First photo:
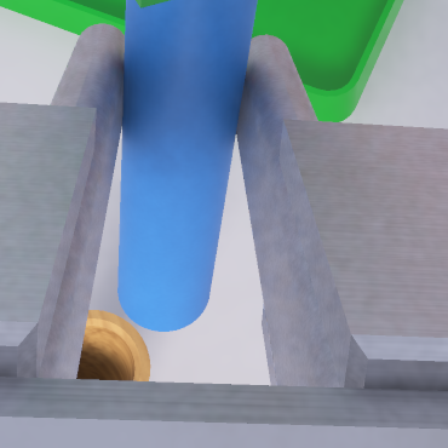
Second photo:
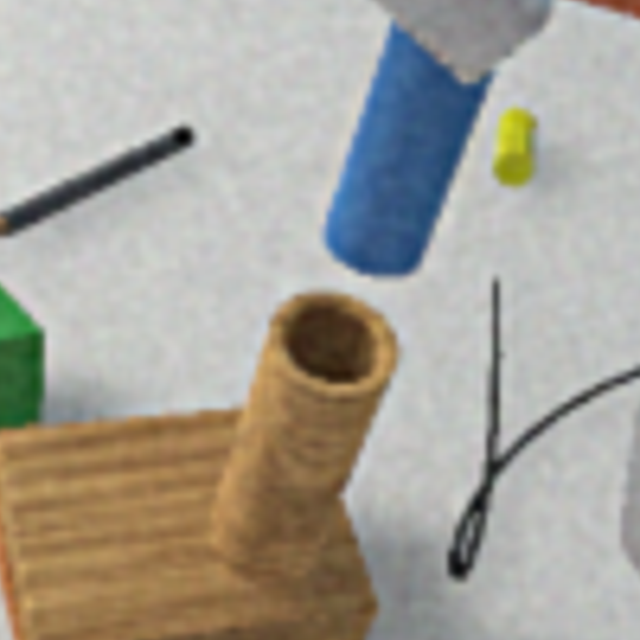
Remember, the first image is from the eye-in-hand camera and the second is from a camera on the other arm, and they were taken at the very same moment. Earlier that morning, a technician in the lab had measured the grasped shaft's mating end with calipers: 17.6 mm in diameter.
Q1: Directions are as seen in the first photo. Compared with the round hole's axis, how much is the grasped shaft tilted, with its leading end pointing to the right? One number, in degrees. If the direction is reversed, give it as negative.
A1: +9.6

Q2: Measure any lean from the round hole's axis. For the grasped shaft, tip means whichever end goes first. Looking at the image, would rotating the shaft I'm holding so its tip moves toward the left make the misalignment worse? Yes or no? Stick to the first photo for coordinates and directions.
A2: No
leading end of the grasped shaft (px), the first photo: x=164, y=288
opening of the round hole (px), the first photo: x=92, y=364
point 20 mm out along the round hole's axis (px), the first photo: x=109, y=319
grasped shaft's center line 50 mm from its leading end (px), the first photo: x=180, y=113
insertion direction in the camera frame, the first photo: [-0.28, 0.71, 0.65]
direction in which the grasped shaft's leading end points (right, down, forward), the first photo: [-0.11, 0.74, 0.66]
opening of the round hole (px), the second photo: x=334, y=341
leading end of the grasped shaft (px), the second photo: x=372, y=245
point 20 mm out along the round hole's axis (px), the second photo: x=359, y=271
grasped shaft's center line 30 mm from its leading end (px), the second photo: x=426, y=95
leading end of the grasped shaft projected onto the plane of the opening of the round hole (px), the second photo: x=326, y=372
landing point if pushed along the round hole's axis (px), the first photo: x=129, y=369

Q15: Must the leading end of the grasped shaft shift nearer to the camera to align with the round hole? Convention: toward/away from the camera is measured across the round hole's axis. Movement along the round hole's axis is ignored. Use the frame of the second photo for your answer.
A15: no

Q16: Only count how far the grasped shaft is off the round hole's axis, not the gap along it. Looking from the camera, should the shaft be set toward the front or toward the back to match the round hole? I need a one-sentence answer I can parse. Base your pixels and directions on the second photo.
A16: It should be set toward the back.
